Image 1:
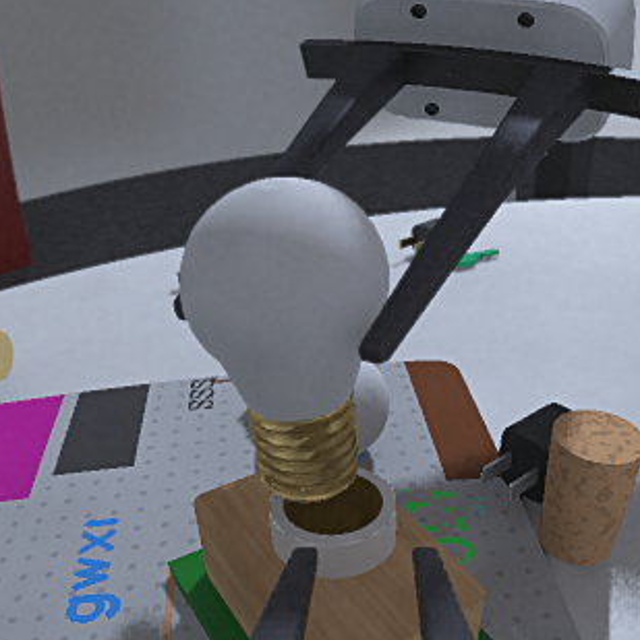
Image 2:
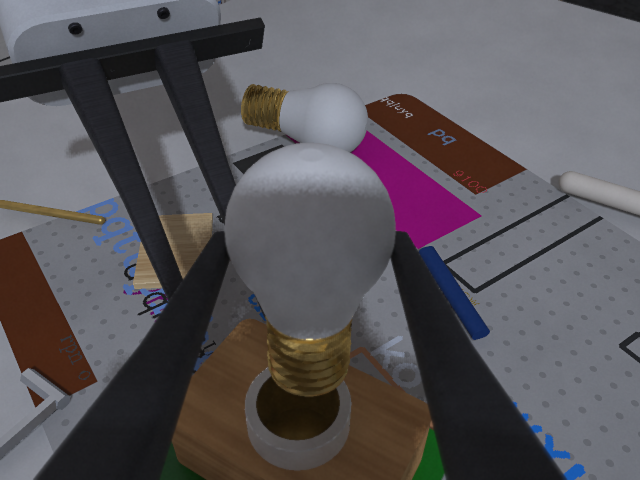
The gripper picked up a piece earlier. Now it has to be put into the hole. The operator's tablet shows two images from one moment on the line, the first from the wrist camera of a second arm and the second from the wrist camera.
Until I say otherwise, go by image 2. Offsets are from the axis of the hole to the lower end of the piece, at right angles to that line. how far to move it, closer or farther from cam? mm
closer, 4.9 mm
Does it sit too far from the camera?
Yes.
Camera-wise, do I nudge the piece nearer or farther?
nearer
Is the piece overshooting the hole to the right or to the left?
right
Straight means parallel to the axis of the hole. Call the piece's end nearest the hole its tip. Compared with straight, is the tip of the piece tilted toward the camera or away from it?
The tip is tilted 5.1° toward the camera.
